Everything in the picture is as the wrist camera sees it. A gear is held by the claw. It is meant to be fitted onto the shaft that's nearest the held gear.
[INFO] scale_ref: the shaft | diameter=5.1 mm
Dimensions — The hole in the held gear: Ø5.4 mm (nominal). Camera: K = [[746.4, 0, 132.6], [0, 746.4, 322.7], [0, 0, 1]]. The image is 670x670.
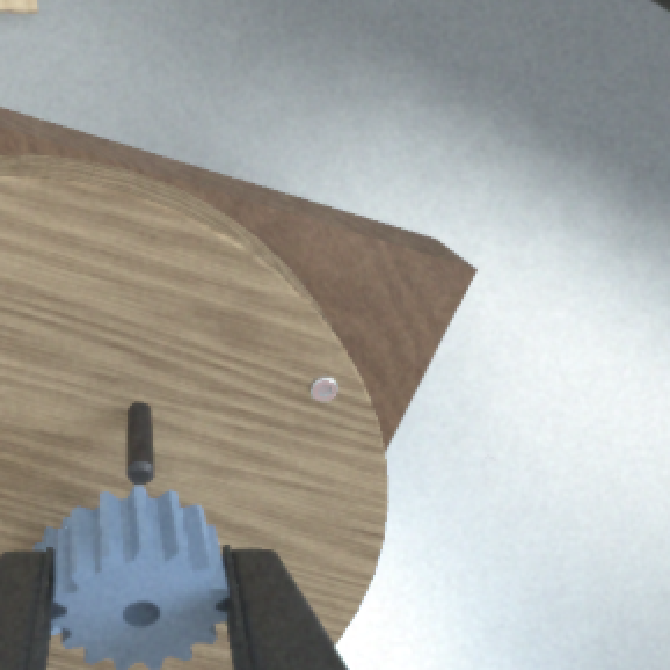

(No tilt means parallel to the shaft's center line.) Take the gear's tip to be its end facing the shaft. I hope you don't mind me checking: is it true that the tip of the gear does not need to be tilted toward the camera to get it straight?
Yes
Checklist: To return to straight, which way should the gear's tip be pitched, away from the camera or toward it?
The tip should be pitched 7° away from the camera.
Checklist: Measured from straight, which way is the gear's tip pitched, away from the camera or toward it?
The tip is pitched 7° toward the camera.
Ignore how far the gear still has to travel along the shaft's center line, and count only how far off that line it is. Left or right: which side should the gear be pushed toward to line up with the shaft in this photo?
right
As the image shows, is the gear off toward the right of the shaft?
No
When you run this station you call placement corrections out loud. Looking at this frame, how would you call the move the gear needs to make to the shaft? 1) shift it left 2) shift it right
2
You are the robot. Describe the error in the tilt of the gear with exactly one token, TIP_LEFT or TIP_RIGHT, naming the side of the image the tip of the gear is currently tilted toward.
TIP_LEFT
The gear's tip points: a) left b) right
a
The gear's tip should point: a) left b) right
b
